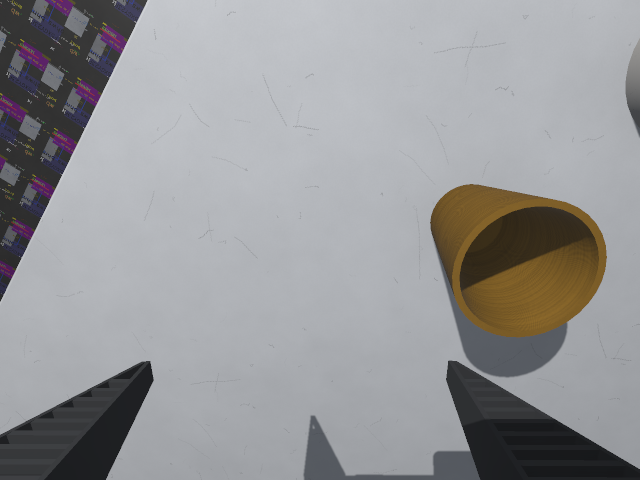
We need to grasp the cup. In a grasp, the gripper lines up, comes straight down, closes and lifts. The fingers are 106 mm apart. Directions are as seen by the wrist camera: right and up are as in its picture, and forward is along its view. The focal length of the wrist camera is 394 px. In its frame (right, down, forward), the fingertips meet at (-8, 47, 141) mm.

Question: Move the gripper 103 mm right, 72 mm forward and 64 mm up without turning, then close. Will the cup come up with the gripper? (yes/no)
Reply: yes

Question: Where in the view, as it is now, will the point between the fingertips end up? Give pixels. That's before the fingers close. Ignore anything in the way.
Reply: (496, 208)
